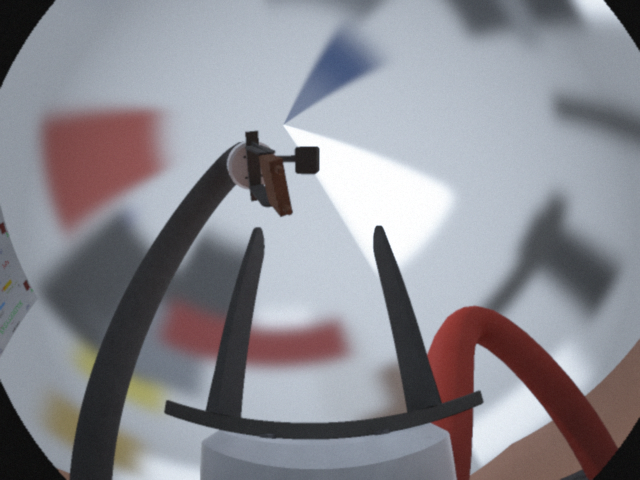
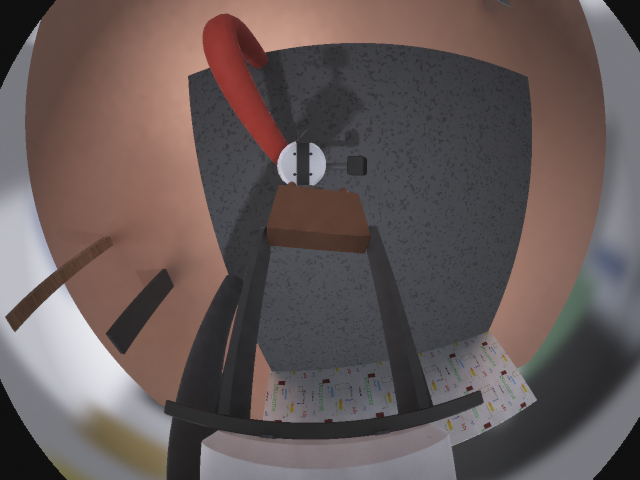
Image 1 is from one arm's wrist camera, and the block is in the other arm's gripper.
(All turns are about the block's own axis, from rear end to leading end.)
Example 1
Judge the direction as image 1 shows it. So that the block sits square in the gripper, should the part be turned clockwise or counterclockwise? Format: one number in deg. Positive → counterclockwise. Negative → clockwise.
-8

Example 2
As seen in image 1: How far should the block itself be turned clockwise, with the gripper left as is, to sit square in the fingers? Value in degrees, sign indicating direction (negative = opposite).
8
